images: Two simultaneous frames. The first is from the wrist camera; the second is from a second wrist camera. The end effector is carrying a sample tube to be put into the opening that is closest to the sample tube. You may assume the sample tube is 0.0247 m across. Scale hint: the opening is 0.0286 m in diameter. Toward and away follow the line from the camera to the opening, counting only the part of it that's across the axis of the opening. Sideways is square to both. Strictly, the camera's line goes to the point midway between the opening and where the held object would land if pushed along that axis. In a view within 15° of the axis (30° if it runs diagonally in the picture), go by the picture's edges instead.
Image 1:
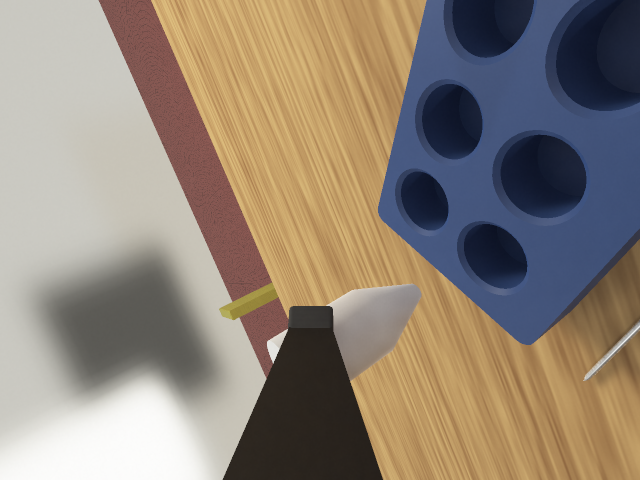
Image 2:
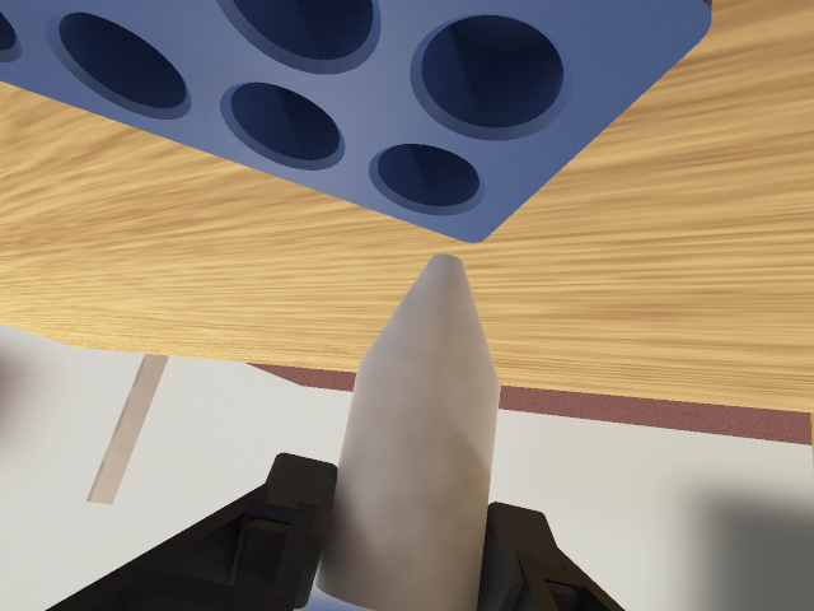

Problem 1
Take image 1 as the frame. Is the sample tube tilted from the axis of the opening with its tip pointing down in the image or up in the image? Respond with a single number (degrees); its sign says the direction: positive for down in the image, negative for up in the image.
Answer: -1.6
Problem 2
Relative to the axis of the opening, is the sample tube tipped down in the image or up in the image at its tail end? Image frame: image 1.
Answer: down
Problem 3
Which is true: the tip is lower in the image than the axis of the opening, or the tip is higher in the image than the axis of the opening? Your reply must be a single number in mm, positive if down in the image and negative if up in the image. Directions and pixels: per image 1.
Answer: -4.6
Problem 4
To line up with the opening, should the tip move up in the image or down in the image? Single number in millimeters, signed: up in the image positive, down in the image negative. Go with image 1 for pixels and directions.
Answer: -4.6
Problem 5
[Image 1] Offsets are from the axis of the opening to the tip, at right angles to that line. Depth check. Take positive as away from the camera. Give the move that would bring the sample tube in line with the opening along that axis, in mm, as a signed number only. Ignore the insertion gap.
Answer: -2.2
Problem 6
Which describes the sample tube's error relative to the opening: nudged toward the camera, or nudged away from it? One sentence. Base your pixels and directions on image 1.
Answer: It's nudged away from the camera.
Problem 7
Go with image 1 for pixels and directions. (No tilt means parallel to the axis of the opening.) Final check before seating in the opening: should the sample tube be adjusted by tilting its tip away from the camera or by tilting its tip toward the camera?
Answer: It should be adjusted by tilting its tip 2.3° away from the camera.
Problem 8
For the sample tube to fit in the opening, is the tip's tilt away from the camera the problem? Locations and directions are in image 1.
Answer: No
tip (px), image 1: [415, 291]
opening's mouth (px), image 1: [490, 258]
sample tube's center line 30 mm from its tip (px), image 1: [352, 332]
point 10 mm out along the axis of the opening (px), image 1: [474, 268]
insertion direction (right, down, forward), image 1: [0.81, -0.38, 0.44]
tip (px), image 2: [446, 261]
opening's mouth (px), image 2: [488, 86]
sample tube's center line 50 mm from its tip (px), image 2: [401, 551]
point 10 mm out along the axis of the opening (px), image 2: [480, 126]
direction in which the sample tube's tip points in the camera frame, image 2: [0.16, -0.93, 0.32]
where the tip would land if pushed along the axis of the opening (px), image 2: [480, 103]
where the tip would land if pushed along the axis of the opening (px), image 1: [479, 251]
